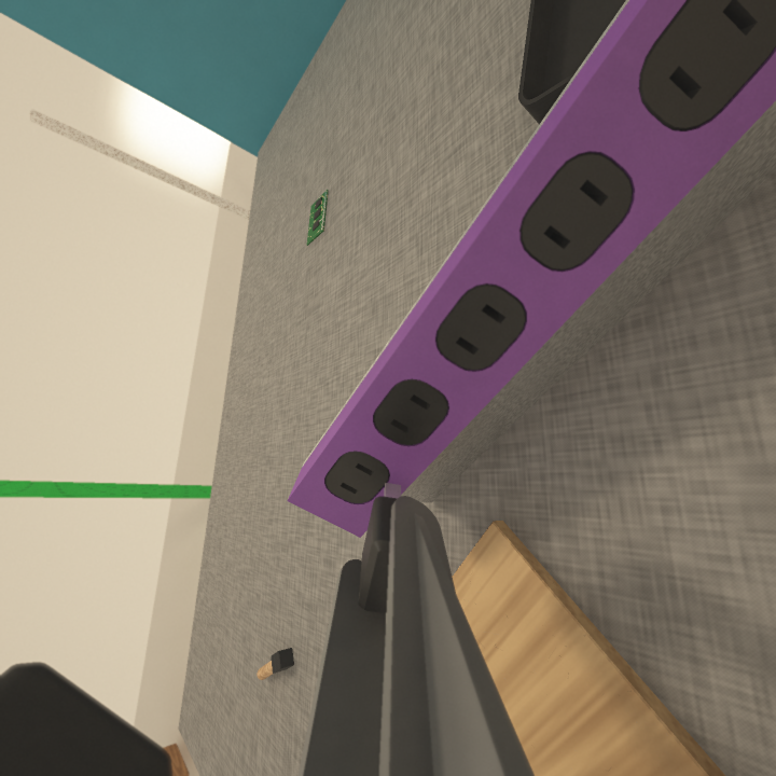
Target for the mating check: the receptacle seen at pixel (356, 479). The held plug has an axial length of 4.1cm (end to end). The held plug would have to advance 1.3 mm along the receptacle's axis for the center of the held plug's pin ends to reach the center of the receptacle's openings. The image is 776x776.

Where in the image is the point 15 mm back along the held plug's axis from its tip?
[389, 523]
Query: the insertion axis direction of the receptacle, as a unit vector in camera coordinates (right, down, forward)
[0.10, -0.49, 0.86]
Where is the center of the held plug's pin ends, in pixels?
[389, 497]
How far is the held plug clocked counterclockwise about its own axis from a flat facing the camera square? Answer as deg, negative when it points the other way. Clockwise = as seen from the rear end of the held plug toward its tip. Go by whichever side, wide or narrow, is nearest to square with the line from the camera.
-11
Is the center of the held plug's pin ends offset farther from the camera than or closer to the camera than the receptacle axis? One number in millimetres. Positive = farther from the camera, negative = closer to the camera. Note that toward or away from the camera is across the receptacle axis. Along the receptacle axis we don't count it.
5.3
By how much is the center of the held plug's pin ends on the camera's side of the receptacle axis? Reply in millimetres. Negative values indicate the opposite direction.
-5.3
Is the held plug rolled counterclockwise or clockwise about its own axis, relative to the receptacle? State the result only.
Counterclockwise
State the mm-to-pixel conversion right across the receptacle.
2.5
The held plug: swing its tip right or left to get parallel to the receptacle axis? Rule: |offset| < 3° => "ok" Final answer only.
Right
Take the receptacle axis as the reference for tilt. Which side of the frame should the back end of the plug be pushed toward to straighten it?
Left
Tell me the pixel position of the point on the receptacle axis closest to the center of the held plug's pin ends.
[356, 481]
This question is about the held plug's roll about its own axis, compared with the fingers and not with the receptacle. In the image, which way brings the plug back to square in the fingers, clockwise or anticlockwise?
clockwise
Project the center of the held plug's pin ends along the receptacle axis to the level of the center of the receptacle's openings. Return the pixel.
[389, 495]
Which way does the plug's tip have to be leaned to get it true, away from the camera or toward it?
Toward
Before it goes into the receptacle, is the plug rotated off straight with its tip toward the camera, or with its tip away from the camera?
It's rotated with its tip away from the camera.
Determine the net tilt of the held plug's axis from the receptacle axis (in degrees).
9
